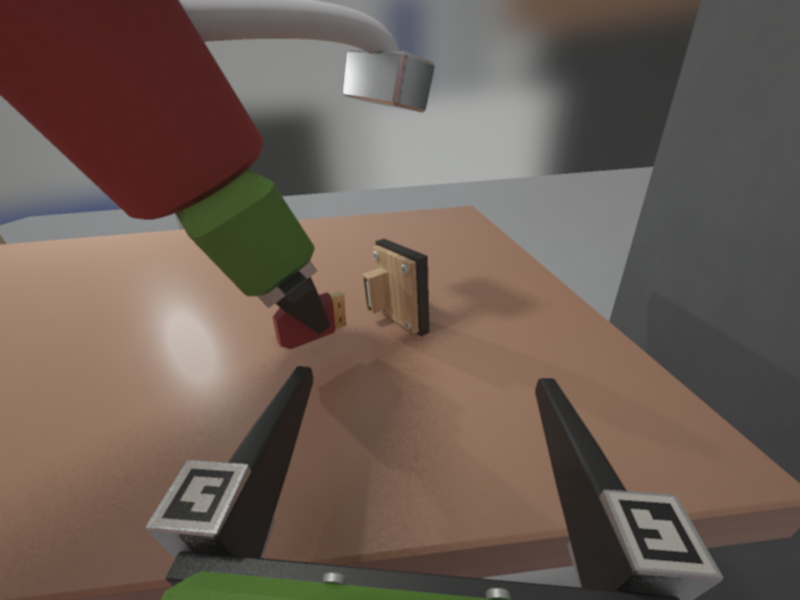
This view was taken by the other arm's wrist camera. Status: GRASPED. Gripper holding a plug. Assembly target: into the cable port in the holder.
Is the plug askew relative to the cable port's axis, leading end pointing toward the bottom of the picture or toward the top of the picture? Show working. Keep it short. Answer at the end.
Leading end at (343, 308)
30 mm back along its center line: (303, 322)
If it were straight, that would be at (303, 324)
The difference has a component of 1.7 px toward the top of the picture
At about 1.5 px/mm, that's 1.7 / 1.5 = 1.1 mm
Its tail end leans asin(1.1 / 30) = 2° that way, so its leading end points toward the bottom of the picture
Answer: Down
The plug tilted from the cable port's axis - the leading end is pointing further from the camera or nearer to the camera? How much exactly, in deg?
Further, 3 degrees
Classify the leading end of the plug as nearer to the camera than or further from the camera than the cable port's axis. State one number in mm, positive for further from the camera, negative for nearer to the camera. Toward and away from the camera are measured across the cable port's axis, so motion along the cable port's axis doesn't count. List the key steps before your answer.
Leading end at (343, 308), cable port at (367, 294)
Gap along the axis ≈ 23.3 mm
Pushed straight in, it lands at (371, 297)
Its miss has a component of 2.0 px nearer to the camera
Scale that way ≈ 0.56 px/mm
Offset = 2.0 / 0.56 = 3.6 mm
Answer: -3.6
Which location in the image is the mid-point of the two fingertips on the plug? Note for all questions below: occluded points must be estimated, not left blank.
(318, 323)
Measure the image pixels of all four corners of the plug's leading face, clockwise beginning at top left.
(340, 290), (344, 293), (346, 326), (342, 322)
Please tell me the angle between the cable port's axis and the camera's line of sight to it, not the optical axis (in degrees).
65 degrees
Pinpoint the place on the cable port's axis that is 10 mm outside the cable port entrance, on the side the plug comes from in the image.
(356, 299)
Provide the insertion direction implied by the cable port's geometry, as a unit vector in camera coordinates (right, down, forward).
[0.80, -0.33, 0.50]
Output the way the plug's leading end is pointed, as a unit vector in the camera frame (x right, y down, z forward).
[0.79, -0.29, 0.54]
